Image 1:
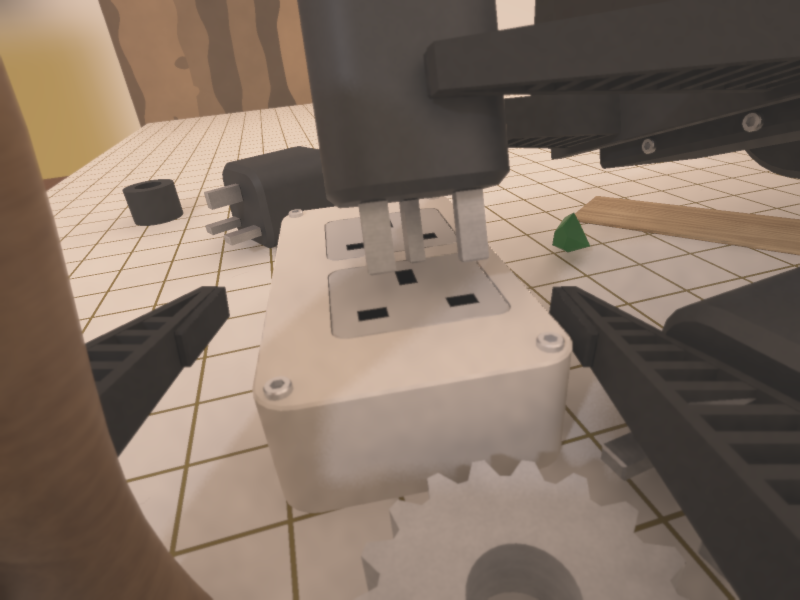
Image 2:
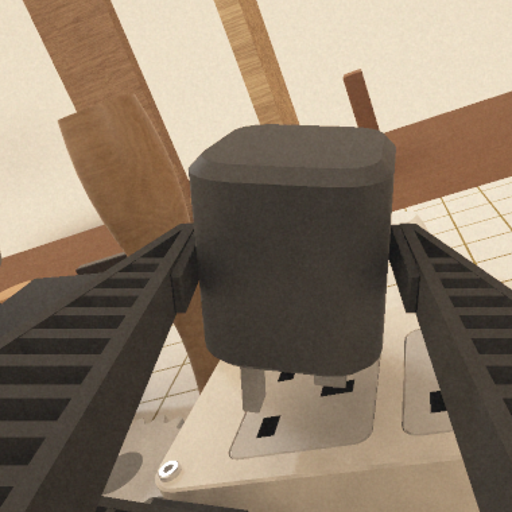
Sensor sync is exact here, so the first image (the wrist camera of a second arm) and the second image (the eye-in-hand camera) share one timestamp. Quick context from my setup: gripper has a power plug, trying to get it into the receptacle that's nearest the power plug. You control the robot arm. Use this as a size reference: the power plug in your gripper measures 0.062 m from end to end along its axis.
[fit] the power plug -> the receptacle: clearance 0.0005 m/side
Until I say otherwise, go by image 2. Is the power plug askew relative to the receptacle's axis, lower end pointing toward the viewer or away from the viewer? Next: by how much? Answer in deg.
9° away

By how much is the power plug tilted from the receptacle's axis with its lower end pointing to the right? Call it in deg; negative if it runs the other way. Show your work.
Lower end at (301, 379)
50 mm back along its center line: (300, 195)
If it were straight, that would be at (228, 202)
The difference has a component of 67.3 px to the right
At about 4.47 px/mm, that's 67.3 / 4.47 = 15.1 mm
Its tail end leans asin(15.1 / 50) = 18° that way, so its lower end points to the left
Answer: -18

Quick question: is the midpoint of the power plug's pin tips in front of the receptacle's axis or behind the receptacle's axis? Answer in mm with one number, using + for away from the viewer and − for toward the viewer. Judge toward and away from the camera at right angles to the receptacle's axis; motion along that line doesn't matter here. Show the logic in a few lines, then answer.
Image 2: lower end at (301, 379), receptacle at (311, 392)
Image 1: lower end at (421, 263), receptacle at (410, 289)
Let g be the gap along the axis, d the offset away from image 2's camera, and s the offset to the right in image 2
s ≈ -1.1 mm
In image 2 it looks 3.9 mm out along the axis: 0.83 g + 0.55 d = 3.9
In image 1 it looks 6.2 mm out along the axis: 0.88 g - 0.25 d + 0.39 s = 6.2
Solving: g = 6.7 mm, d = -3.0 mm
Answer: -3.0
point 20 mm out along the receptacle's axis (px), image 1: (404, 215)
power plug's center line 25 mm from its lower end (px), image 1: (408, 162)
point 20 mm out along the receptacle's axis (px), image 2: (285, 330)
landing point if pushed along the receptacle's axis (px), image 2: (310, 400)
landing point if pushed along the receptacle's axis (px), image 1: (422, 286)

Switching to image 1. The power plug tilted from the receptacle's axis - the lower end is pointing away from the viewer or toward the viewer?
toward

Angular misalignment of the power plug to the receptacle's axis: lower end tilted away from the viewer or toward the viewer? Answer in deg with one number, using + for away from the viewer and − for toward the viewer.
-19
